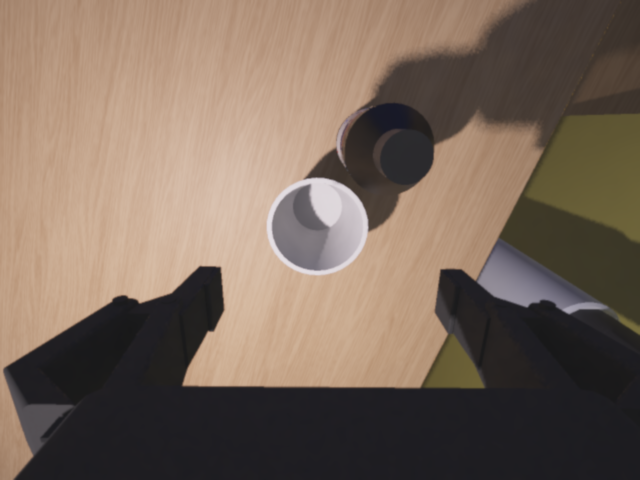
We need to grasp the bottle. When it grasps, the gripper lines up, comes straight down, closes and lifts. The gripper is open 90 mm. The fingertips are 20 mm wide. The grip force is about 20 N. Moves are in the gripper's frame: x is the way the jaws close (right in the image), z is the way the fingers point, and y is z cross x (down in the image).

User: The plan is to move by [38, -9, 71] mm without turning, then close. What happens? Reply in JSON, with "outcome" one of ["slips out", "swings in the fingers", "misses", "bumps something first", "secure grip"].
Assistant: {"outcome": "misses"}

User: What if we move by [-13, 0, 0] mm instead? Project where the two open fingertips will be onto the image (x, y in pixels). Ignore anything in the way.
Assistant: [193, 288] and [407, 290]

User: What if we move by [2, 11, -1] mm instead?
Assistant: [229, 313] and [439, 315]
